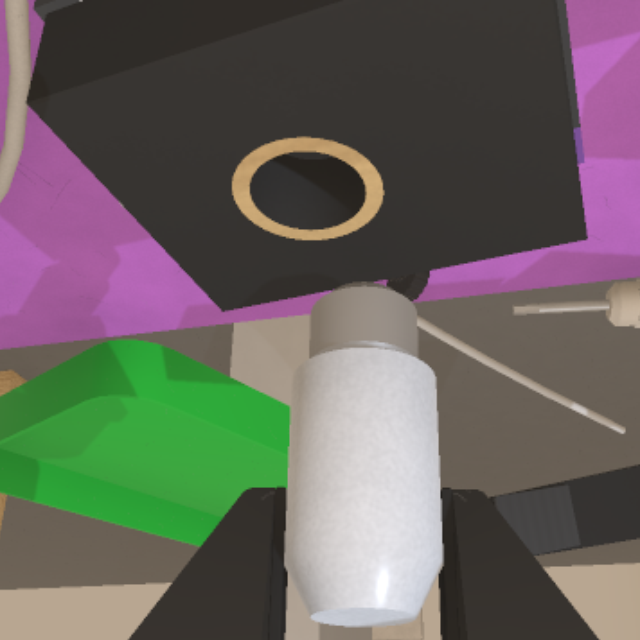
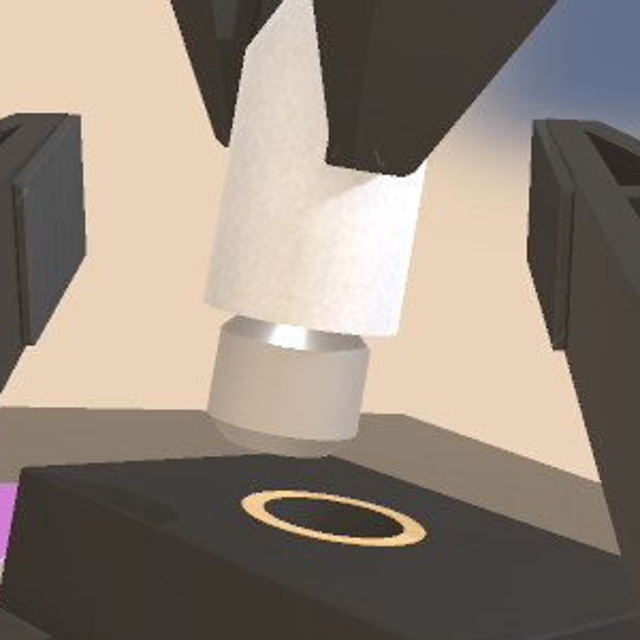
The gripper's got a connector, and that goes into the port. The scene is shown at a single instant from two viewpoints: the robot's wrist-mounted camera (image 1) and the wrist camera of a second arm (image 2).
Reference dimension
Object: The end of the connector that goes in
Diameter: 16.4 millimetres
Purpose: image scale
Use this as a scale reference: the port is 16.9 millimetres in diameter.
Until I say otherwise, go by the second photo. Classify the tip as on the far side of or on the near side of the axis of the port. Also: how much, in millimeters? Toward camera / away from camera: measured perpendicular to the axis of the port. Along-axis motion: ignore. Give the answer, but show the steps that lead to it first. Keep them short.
The second photo: tip at (277, 444), port at (333, 517)
The first photo: tip at (363, 302), port at (308, 193)
Let g be the gap along the axis, d the offset away from the second photo's camera, and s the offset to the right in the second photo
s ≈ -7.6 mm
In the second photo it looks 6.5 mm out along the axis: 0.97 g + 0.23 d + 0.01 s = 6.5
In the first photo it looks 9.2 mm across the axis (right is positive): -0.91 d + 0.42 s = 9.2
Solving: g = 10.0 mm, d = -13.6 mm
Answer: 13.6 mm to the near side
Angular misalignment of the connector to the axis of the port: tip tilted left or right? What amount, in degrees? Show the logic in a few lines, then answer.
Tip at (277, 444)
30 mm back along its center line: (325, 170)
If it were straight, that would be at (325, 170)
The difference has a component of 0.1 px left
At about 9.23 px/mm, that's 0.1 / 9.23 = 0.0 mm
Its back end leans asin(0.0 / 30) = 0° that way
Answer: 0°
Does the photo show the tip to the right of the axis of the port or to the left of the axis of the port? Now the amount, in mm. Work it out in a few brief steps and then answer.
Tip at (277, 444), port at (333, 517)
Gap along the axis ≈ 10.0 mm
Pushed straight in, it lands at (261, 535)
Its miss has a component of 67.6 px left
Scale that way ≈ 8.87 px/mm
Offset = 67.6 / 8.87 = 7.6 mm
Answer: 7.6 mm left
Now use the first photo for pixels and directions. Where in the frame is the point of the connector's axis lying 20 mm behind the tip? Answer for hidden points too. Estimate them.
(363, 420)
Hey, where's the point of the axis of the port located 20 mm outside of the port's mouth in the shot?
(303, 311)
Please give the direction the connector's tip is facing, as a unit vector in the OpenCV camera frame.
[0.01, -0.92, 0.40]
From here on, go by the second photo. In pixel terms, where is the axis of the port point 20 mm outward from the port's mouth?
(362, 349)
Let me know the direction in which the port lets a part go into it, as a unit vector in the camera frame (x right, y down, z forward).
[-0.17, 0.99, -0.02]
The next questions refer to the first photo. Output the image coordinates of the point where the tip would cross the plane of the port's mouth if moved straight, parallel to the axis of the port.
(363, 249)
